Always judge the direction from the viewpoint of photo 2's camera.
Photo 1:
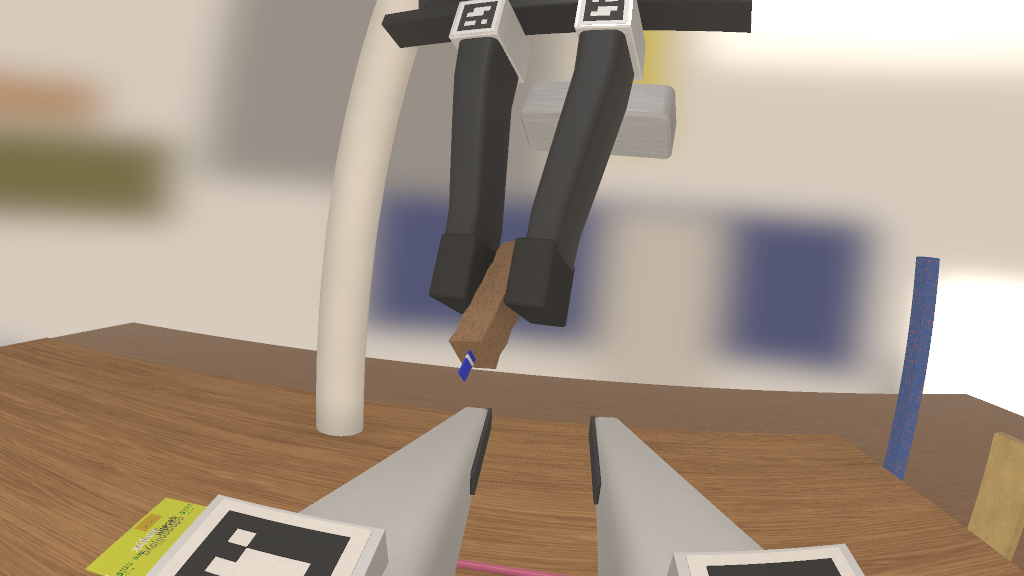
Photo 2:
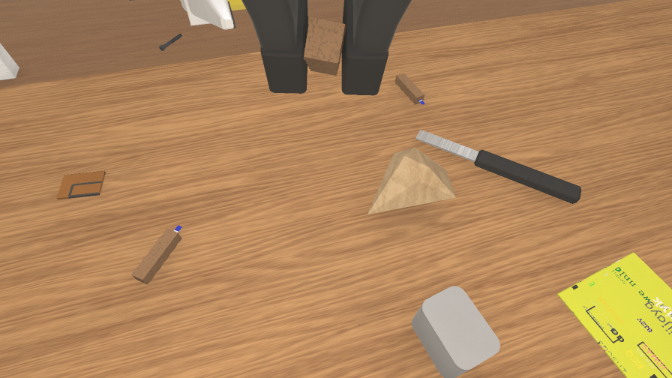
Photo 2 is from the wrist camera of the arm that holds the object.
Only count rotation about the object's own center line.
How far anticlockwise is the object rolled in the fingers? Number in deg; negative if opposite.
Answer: -9.0
